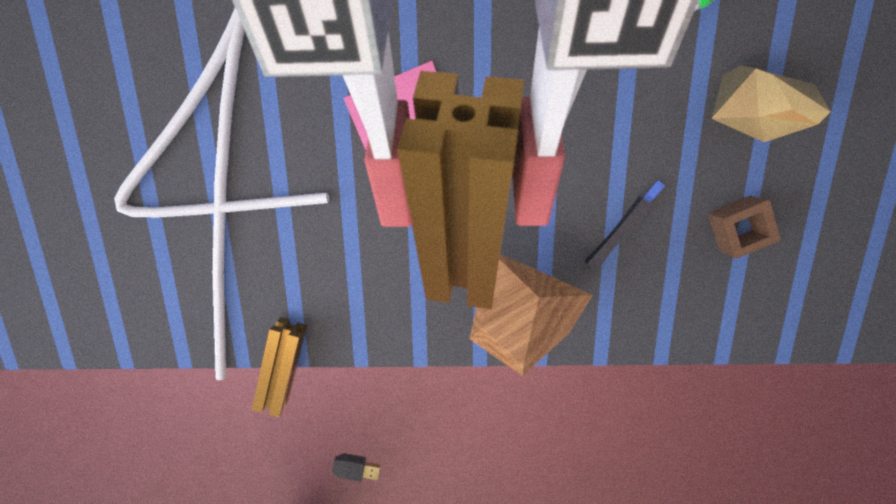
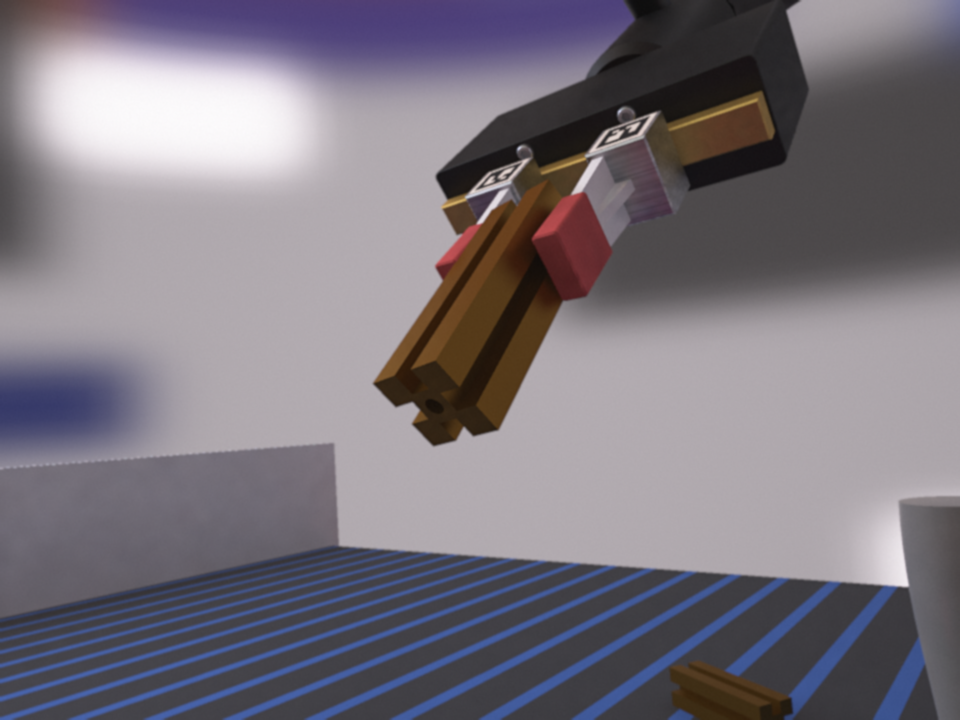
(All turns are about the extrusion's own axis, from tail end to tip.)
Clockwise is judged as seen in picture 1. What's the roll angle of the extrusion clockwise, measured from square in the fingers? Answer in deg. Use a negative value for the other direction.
9.0

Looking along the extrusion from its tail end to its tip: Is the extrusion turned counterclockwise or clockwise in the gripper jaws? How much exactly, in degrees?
clockwise, 9.0°

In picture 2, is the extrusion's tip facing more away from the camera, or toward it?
toward
